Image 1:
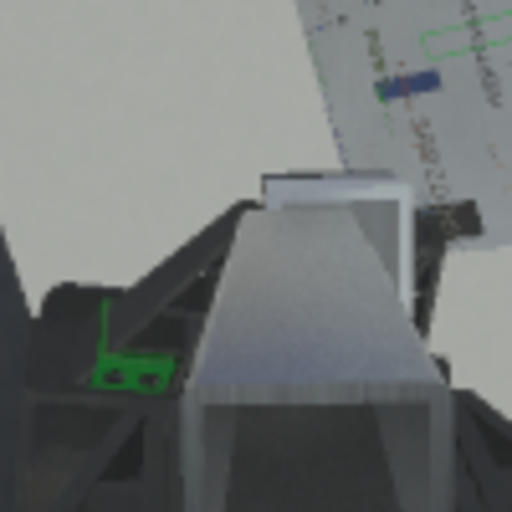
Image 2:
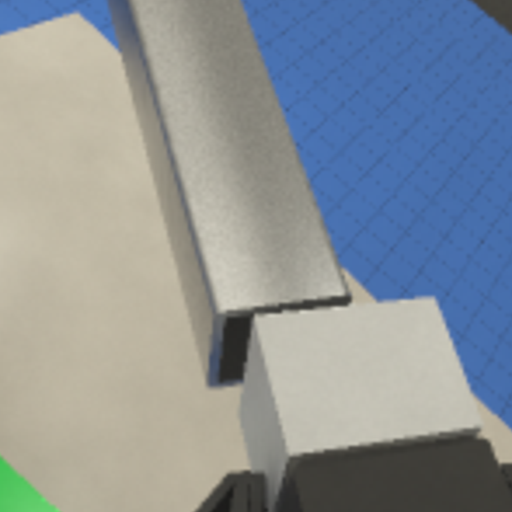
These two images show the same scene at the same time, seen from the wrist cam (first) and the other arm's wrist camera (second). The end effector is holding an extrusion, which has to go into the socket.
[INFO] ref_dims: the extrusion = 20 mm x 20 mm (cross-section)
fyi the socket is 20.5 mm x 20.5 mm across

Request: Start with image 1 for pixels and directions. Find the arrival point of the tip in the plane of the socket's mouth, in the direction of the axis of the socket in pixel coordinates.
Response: (298, 264)

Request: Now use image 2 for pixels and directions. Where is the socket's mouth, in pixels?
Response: (330, 356)

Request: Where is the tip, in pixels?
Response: (277, 344)

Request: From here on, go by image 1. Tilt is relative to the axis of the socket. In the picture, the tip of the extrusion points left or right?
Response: right

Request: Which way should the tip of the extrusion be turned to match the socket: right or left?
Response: Left

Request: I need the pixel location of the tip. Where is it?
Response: (299, 266)

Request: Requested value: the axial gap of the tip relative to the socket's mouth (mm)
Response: 3 mm

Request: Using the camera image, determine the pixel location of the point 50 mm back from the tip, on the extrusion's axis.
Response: (303, 319)

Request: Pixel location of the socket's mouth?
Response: (340, 259)

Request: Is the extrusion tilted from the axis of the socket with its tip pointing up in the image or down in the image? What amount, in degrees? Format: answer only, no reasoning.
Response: Up, 0.1°

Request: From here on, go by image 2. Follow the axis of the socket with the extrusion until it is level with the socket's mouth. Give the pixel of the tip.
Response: (281, 359)

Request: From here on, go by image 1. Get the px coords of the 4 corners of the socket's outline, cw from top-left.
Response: (281, 202), (398, 199), (399, 315), (283, 317)

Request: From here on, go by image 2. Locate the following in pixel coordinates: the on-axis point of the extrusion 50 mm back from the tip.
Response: (203, 108)

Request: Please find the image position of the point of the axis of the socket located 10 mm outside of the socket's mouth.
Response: (313, 302)

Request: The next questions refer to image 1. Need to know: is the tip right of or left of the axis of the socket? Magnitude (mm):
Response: Left, 7 mm

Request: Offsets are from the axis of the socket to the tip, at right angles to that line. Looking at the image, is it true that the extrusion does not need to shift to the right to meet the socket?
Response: No

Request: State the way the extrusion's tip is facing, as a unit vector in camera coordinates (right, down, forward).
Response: [0.05, -0.15, 0.99]

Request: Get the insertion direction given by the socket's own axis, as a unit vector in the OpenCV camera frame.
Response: [0.01, -0.15, 0.99]

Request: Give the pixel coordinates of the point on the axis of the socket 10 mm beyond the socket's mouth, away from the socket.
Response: (345, 267)

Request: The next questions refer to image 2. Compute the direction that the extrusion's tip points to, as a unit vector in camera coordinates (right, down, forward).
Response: [0.28, 0.84, -0.46]

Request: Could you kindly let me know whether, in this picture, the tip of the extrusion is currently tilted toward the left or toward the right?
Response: The tip is tilted toward the right.
